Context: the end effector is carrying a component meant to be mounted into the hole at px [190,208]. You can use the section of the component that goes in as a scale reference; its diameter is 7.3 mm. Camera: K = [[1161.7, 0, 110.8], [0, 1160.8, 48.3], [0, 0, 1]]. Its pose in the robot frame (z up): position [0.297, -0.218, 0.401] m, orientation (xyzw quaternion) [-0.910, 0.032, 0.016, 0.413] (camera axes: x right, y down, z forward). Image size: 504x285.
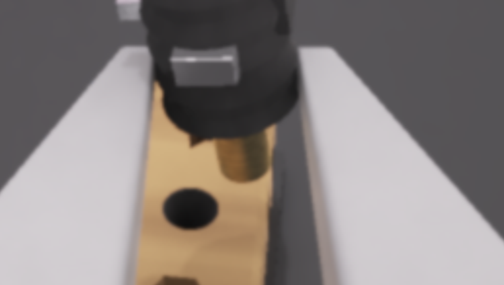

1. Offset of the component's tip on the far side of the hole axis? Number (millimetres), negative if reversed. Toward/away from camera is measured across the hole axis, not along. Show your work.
Tip at [245, 164], hole at [190, 208]
Gap along the axis ≈ 11.8 mm
Pushed straight in, it lands at [243, 221]
Its miss has a component of 11.5 px to the near side
Scale that way ≈ 5.28 px/mm
Offset = 11.5 / 5.28 = 2.2 mm
=> -2.2
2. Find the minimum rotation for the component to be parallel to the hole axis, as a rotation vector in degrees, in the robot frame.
[3, 9, 0]
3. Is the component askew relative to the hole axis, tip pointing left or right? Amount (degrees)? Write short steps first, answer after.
Tip at [245, 164]
20 mm back along its center line: [223, 54]
If it were straight, that would be at [248, 56]
The difference has a component of 25.1 px left
At about 7.94 px/mm, that's 25.1 / 7.94 = 3.2 mm
Its back end leans asin(3.2 / 20) = 9° that way, so its tip points right
=> right, 9 degrees
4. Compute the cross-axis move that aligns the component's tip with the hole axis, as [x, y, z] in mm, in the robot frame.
[-7.4, 3.1, 0.0]
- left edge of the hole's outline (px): [163, 207]
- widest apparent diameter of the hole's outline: 54 px
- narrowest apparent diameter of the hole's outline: 41 px
